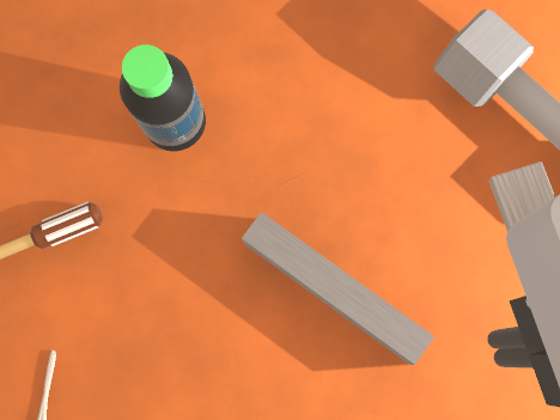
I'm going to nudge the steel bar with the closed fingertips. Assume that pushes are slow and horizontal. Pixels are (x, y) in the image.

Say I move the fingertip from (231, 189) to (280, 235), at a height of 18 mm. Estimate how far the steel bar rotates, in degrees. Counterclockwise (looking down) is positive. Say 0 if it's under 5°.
0
